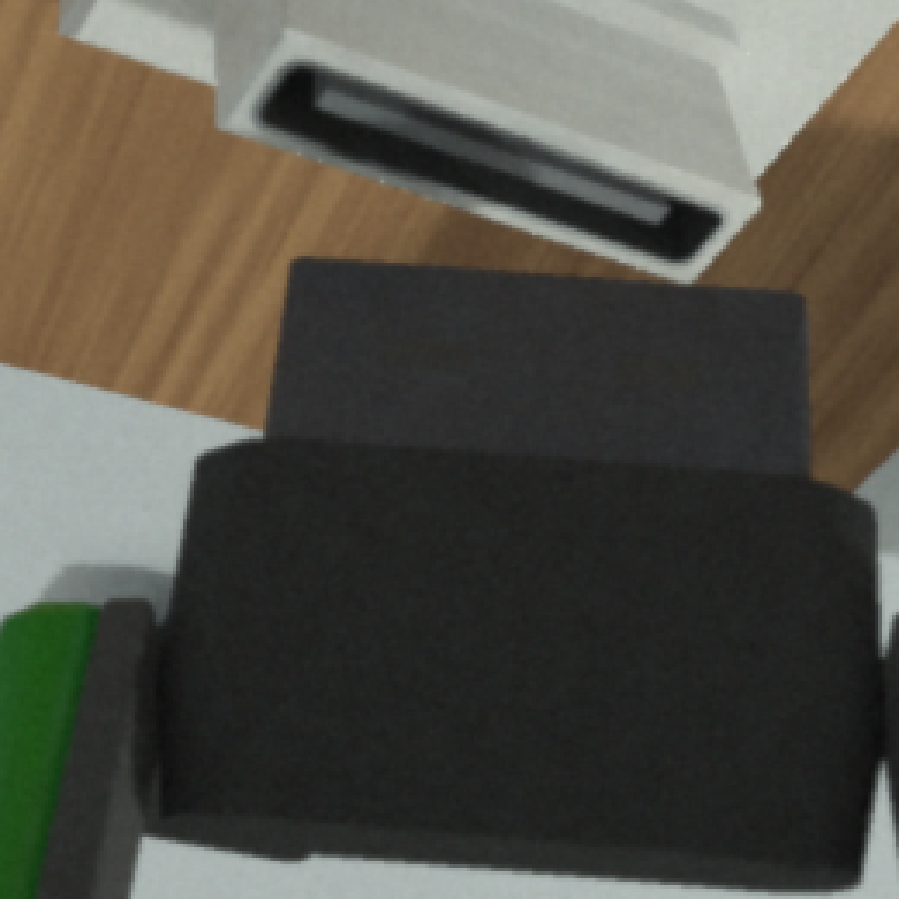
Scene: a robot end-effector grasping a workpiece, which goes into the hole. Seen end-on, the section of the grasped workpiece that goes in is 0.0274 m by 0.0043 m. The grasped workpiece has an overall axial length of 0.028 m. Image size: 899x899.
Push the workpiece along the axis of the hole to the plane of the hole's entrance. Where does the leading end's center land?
(533,216)
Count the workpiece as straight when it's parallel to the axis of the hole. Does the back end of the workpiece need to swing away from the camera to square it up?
No
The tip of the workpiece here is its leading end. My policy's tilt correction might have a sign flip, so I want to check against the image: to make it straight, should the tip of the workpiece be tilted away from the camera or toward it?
The tip should be tilted away from the camera.
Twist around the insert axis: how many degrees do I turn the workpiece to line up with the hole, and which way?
31°, clockwise
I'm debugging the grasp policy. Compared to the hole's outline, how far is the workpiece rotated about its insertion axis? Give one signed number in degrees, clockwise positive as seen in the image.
-31°
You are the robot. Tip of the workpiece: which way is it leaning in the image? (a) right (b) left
a
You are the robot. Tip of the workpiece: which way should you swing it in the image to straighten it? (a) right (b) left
b
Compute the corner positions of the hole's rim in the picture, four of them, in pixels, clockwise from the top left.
(292,60), (729,215), (684,266), (251,120)
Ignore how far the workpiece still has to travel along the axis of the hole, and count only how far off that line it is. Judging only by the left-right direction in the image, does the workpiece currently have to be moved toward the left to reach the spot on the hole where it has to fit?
Yes
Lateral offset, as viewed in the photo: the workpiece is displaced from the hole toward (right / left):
Right
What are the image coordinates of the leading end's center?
(547,289)
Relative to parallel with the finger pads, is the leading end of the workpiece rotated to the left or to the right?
Right
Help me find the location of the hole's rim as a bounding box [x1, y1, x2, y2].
[251, 60, 729, 266]
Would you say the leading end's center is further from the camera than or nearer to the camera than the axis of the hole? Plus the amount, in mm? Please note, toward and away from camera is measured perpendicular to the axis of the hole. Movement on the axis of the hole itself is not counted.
Further, 4.1 mm
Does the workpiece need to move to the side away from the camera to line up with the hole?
No
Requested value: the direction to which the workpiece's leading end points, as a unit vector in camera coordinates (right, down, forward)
[0.07, -0.81, 0.58]
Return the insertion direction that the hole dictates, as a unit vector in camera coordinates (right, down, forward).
[-0.13, -0.62, 0.77]
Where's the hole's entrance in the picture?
(501,170)
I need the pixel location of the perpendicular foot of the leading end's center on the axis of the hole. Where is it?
(514,242)
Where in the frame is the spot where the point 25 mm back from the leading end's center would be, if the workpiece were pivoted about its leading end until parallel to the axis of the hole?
(631,729)
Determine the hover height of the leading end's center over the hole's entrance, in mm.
5.3 mm
